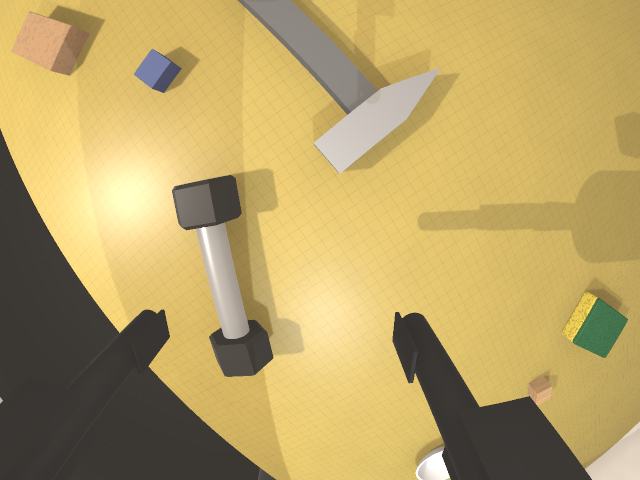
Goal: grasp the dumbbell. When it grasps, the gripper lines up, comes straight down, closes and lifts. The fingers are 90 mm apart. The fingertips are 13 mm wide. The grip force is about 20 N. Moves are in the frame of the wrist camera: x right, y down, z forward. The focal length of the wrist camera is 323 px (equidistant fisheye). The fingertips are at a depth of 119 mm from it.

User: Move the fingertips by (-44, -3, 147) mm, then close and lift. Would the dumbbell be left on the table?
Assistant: No.

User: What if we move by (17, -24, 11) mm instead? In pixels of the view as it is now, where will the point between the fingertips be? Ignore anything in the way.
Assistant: (320, 264)

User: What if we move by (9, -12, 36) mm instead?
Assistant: (302, 285)
